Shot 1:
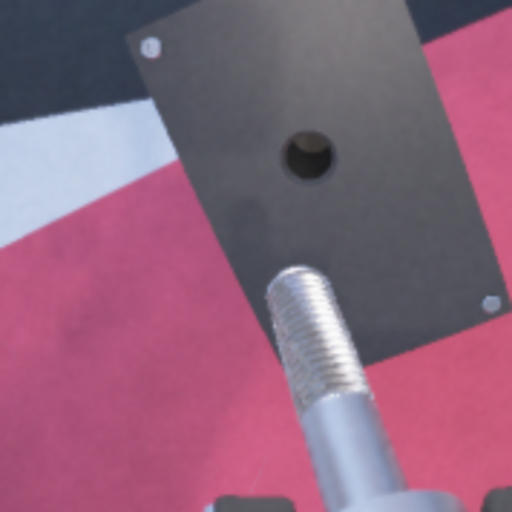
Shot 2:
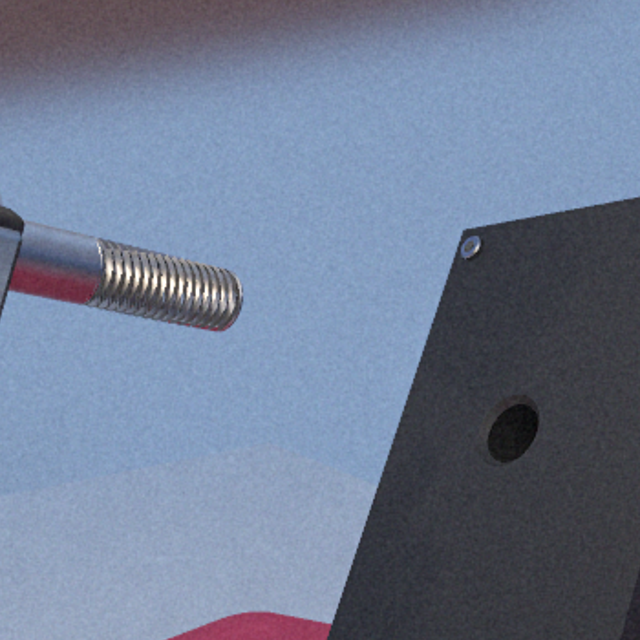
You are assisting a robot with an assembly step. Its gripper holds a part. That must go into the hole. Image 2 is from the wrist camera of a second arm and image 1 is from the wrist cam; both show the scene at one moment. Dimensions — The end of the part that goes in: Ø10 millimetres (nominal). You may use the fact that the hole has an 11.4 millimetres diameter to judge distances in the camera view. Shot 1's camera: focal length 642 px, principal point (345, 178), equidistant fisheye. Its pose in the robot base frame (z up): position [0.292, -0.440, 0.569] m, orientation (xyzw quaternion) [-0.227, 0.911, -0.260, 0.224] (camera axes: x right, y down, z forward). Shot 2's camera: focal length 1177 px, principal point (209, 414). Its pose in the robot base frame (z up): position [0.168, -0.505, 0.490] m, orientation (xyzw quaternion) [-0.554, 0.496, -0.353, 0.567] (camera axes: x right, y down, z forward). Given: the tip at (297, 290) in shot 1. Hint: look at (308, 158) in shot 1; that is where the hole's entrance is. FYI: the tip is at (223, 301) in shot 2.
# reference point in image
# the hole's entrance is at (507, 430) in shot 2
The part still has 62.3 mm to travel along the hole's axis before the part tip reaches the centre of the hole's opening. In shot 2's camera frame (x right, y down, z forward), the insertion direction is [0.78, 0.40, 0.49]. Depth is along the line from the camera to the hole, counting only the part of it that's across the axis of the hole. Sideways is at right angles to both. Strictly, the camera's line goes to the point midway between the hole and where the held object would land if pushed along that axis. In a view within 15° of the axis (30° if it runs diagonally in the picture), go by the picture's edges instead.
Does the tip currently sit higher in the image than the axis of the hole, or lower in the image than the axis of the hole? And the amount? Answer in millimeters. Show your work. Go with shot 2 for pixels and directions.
Tip at (223, 301), hole at (507, 430)
Gap along the axis ≈ 62.3 mm
Pushed straight in, it lands at (491, 456)
Its miss has a component of 30.7 px down in the image
Scale that way ≈ 5.61 px/mm
Offset = 30.7 / 5.61 = 5.5 mm
Final answer: 5.5 mm lower

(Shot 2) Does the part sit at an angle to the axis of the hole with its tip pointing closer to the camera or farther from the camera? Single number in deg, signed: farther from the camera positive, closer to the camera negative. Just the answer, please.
14

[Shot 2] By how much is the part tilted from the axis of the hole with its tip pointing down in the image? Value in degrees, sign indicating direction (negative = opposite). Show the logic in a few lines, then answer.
Tip at (223, 301)
30 mm back along its center line: (58, 264)
If it were straight, that would be at (60, 206)
The difference has a component of 49.9 px down in the image
At about 7.18 px/mm, that's 49.9 / 7.18 = 6.9 mm
Its back end leans asin(6.9 / 30) = 13° that way, so its tip points up in the image
Final answer: -13
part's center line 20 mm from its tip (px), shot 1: (328, 384)
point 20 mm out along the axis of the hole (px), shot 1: (305, 181)
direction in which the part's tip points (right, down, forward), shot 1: [-0.25, -0.47, 0.85]
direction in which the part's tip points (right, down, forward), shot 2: [0.77, 0.11, 0.63]
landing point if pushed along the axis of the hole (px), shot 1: (309, 180)
